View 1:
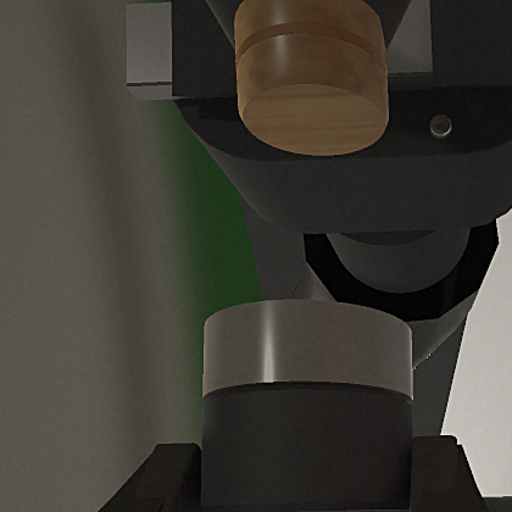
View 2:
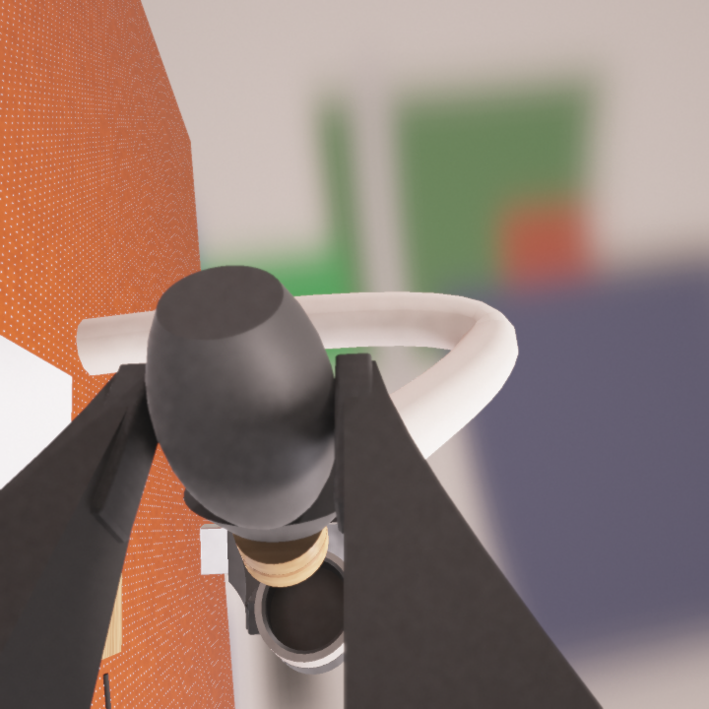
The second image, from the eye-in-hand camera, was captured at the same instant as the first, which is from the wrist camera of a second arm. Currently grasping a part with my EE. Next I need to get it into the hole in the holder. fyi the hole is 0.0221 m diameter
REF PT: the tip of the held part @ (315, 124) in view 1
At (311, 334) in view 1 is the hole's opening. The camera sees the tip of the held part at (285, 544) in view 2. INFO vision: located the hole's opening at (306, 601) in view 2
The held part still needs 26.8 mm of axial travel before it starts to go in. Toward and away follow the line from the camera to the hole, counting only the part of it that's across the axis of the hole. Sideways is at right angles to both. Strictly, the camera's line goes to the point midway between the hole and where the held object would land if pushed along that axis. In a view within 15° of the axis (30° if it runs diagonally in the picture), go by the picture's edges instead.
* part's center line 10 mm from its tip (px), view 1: (312, 47)
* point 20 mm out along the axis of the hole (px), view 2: (297, 579)
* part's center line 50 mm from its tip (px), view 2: (245, 393)
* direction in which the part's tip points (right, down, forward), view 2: [0.03, 0.74, 0.68]
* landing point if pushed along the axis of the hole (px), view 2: (300, 577)
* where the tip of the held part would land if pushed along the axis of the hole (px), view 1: (316, 320)
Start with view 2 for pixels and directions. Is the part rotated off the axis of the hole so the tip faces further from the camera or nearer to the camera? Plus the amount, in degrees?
nearer, 7°
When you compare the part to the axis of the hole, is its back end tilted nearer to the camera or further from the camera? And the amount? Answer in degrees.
further, 7°
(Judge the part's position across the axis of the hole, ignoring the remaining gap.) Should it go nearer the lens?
Yes
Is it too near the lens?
No
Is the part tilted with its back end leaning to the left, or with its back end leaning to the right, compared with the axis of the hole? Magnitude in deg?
right, 4°
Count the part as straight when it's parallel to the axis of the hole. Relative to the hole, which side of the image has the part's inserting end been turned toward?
Left
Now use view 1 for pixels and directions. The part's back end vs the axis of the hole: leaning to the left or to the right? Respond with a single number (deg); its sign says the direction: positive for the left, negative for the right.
2
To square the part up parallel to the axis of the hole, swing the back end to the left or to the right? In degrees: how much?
right, 2°
